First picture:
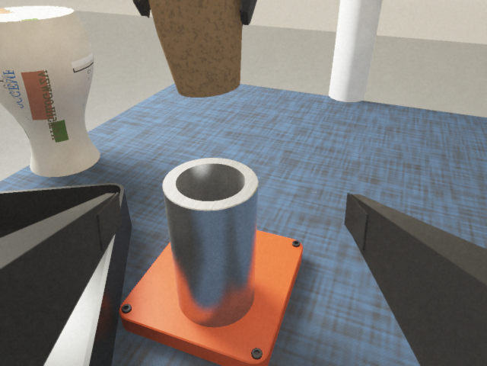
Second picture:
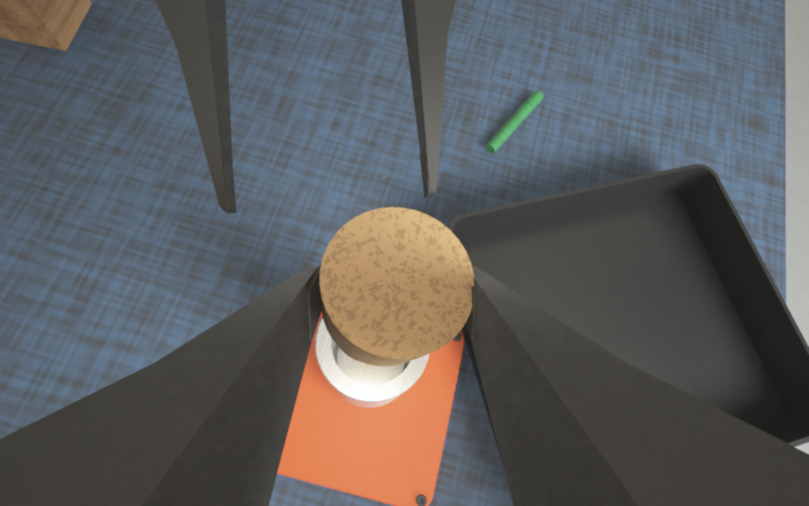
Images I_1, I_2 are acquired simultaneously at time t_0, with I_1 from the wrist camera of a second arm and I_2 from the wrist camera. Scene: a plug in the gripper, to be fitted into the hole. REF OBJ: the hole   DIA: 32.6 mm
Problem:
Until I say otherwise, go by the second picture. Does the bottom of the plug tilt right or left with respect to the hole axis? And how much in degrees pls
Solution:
left, 6°

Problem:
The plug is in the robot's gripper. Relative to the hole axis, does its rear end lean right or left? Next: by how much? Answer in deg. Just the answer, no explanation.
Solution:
right, 6°

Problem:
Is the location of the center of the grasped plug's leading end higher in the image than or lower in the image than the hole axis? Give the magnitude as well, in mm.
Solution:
lower, 0.9 mm

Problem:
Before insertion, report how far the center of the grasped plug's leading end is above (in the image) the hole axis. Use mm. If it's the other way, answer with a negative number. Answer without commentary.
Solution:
-0.9
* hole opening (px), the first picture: (210, 180)
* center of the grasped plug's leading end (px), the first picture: (208, 86)
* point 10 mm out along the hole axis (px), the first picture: (209, 162)
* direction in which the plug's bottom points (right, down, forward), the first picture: [0.10, 0.84, 0.54]
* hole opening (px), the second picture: (373, 341)
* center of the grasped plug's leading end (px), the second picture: (372, 320)
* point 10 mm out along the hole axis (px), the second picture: (373, 337)
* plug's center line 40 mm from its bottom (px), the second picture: (395, 284)
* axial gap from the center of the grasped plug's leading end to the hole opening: 44.8 mm
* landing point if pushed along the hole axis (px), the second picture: (370, 343)
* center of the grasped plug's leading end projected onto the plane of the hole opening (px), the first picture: (213, 180)
